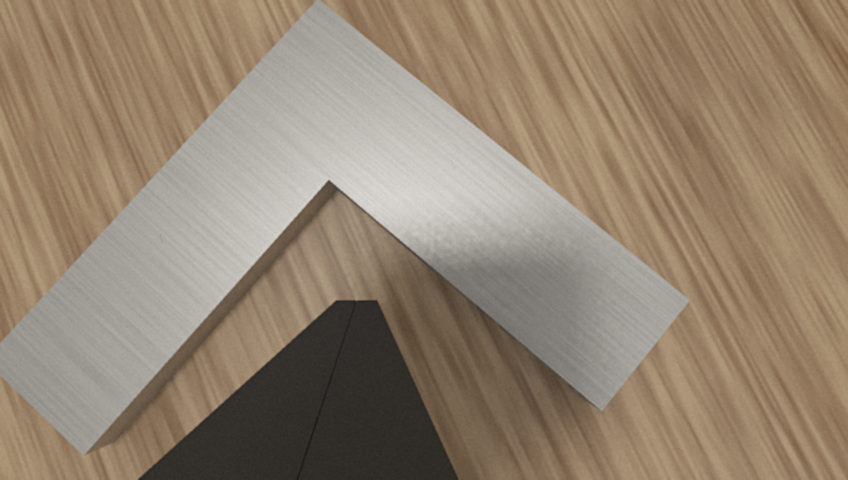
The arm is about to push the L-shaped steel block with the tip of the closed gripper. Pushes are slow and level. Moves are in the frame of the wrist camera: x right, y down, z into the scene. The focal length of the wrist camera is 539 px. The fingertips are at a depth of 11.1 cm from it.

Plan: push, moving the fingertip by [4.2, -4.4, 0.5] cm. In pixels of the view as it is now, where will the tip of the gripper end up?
[556, 119]

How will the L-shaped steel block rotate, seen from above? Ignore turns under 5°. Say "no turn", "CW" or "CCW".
CCW

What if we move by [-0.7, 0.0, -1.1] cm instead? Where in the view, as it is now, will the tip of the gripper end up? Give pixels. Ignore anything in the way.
[316, 335]
